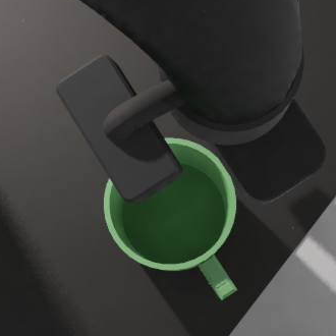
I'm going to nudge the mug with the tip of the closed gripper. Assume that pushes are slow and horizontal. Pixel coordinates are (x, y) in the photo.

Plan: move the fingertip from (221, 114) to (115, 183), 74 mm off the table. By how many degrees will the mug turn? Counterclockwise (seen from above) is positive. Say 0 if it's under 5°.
43
